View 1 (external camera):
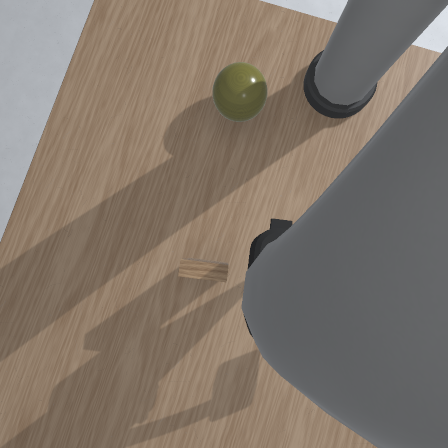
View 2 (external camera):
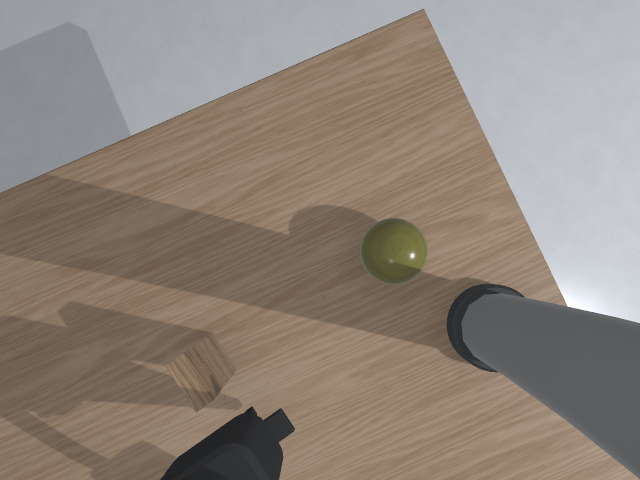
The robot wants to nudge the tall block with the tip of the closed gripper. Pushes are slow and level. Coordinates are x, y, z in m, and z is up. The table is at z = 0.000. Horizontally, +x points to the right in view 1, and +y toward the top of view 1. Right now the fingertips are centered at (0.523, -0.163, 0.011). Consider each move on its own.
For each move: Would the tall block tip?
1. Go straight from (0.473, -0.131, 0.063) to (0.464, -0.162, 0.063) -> Yes
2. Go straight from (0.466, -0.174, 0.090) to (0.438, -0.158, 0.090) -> Yes
